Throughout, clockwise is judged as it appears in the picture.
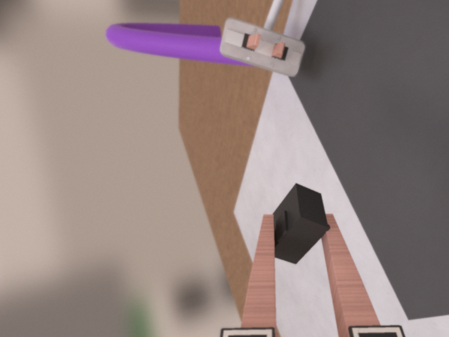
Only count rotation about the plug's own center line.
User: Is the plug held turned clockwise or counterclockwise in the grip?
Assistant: clockwise

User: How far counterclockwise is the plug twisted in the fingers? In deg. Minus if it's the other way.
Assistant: -28
